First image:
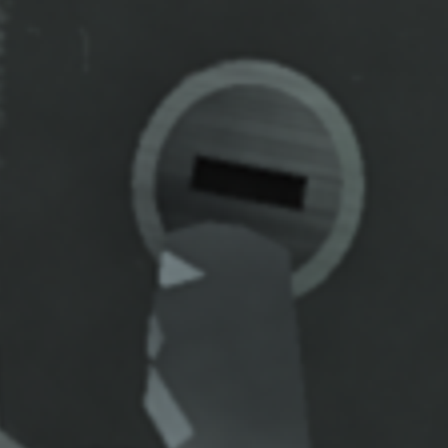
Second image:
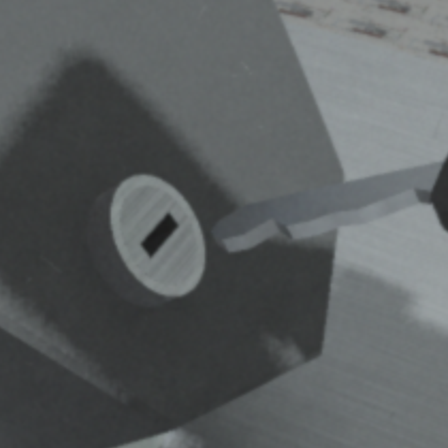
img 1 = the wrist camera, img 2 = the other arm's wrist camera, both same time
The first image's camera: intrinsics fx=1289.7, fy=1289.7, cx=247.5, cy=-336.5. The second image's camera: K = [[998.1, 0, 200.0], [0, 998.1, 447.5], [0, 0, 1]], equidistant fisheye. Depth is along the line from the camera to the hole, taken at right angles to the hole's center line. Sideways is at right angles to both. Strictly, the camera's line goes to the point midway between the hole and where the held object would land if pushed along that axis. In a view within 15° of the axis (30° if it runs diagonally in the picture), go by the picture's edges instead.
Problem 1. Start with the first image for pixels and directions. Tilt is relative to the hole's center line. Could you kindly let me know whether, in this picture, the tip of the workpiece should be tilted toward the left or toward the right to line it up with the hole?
The tip should be tilted toward the left.
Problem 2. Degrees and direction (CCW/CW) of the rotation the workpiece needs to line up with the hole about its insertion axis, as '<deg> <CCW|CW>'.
3.7 CW
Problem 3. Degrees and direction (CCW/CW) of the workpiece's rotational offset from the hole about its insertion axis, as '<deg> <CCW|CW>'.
3.7 CCW
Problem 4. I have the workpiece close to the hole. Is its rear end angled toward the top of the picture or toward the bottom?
Bottom
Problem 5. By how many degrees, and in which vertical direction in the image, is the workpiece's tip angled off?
9.4° up
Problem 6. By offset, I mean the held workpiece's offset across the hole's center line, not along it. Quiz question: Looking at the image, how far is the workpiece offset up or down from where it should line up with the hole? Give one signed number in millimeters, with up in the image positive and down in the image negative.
-2 mm
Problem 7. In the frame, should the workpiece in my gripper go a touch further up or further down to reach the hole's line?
up
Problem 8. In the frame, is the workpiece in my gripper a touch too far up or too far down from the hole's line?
down
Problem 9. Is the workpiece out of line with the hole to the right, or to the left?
left
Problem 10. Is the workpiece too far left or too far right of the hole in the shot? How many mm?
Left, 2 mm
